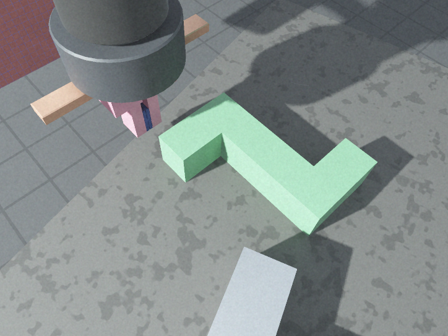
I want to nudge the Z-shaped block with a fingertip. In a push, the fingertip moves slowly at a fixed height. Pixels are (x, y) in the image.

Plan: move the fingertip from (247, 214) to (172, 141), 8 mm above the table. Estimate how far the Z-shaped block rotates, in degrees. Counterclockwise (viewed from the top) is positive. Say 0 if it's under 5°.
-14
